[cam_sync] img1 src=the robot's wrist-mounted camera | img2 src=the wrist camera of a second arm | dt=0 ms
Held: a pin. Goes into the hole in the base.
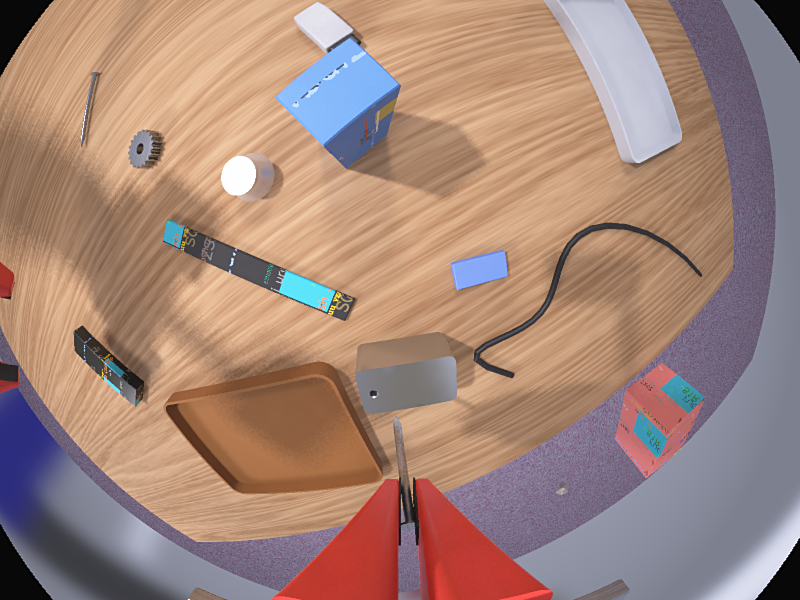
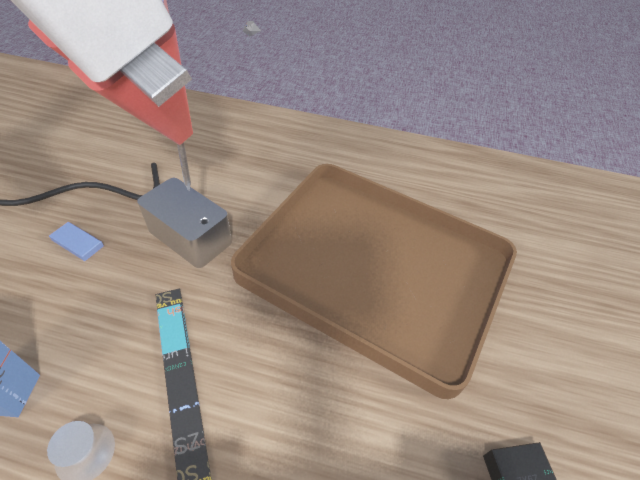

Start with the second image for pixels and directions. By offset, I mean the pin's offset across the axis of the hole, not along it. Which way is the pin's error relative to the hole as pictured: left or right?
Left

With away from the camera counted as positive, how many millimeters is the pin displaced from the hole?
11.1 mm

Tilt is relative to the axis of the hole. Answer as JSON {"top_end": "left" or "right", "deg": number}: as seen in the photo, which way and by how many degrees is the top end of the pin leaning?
{"top_end": "right", "deg": 3}

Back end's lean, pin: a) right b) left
a

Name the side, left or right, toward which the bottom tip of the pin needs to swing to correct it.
right
